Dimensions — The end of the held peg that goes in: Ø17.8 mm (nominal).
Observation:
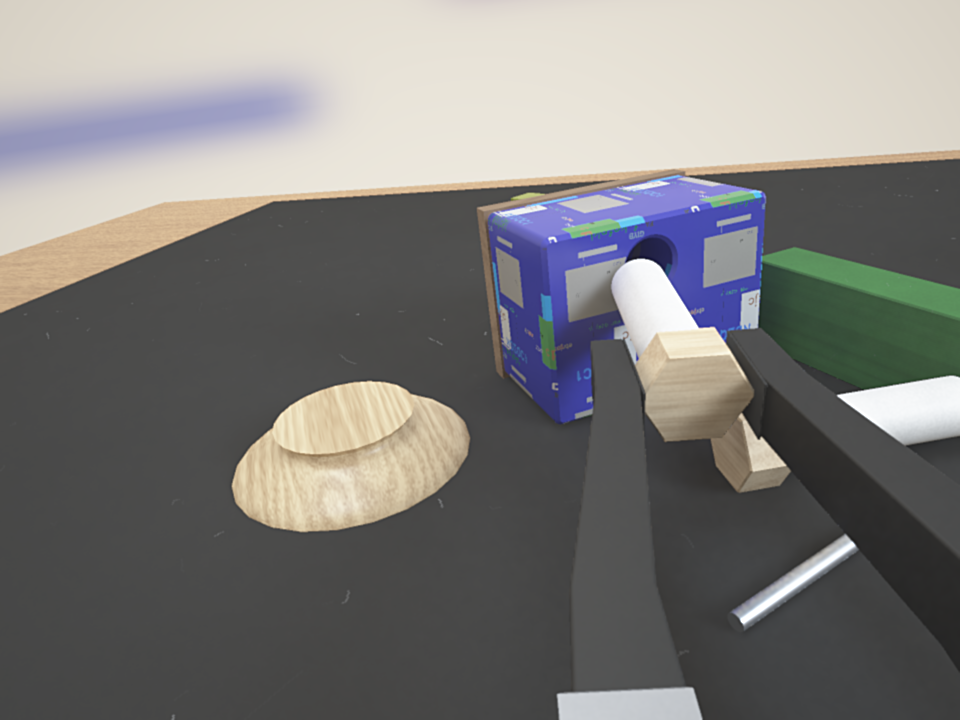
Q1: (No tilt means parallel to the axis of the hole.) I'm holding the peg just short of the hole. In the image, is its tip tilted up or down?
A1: Up

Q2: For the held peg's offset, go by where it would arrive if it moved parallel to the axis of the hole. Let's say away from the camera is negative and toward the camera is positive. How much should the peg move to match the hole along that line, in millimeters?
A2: -3.8 mm

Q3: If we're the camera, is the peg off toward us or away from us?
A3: toward us

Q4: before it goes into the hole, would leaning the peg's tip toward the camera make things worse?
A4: no

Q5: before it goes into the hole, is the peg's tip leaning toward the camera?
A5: no

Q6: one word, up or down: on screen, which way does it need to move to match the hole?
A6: up

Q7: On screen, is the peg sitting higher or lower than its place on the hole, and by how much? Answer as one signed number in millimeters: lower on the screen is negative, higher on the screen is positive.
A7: -7.4 mm

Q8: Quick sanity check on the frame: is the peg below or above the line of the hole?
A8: Below
